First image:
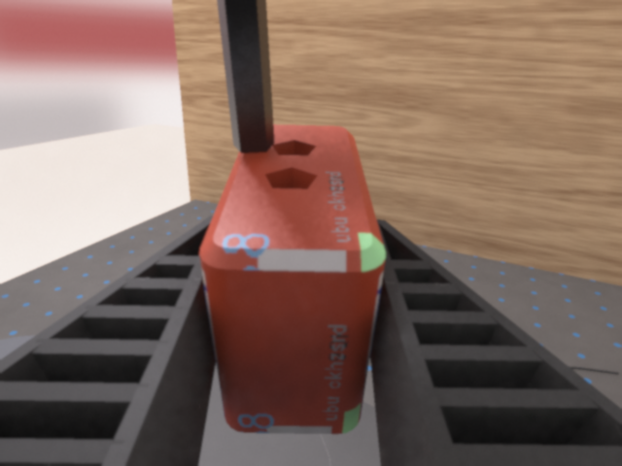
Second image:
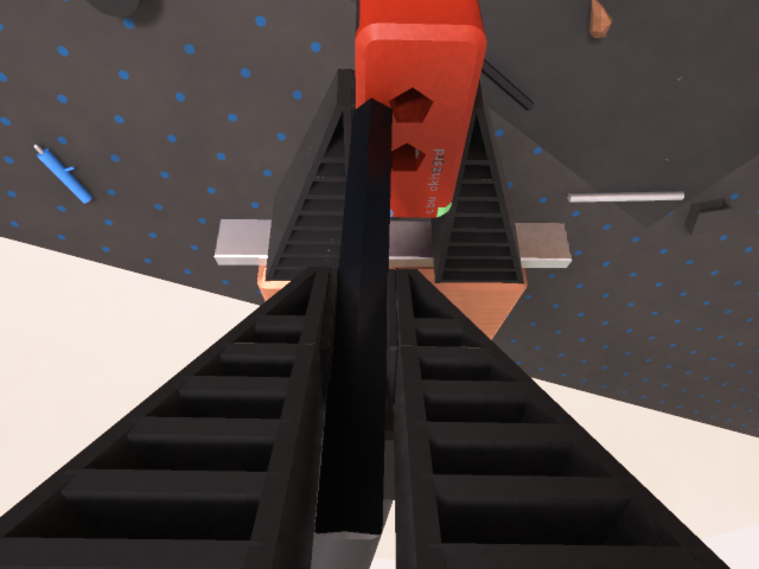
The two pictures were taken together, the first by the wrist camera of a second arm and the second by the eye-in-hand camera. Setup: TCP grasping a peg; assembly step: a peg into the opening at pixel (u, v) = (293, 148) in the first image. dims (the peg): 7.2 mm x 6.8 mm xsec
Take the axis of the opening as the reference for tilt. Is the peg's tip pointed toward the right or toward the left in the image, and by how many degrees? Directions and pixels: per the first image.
Toward the right, 1.9°
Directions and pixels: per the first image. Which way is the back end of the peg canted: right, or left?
It's canted left.
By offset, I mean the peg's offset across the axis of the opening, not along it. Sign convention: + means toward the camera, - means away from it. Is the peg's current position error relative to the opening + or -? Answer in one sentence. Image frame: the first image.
The error is +.
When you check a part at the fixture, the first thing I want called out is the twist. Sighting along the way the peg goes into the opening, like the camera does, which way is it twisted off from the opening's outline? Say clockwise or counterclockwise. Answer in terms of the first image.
counterclockwise
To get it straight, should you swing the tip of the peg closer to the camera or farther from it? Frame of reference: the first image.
farther
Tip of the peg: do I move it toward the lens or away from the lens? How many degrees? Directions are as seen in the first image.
Away from the lens, 1.6°
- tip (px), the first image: (254, 147)
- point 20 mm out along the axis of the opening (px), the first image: (294, 19)
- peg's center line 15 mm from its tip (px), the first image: (245, 52)
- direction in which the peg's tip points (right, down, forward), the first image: [0.01, 0.85, 0.52]
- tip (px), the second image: (373, 114)
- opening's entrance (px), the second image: (410, 107)
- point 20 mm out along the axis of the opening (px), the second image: (415, 189)
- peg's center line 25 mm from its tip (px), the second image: (367, 218)
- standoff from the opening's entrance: 0 mm
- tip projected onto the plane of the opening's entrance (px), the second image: (373, 112)
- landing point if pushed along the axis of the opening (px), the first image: (254, 149)
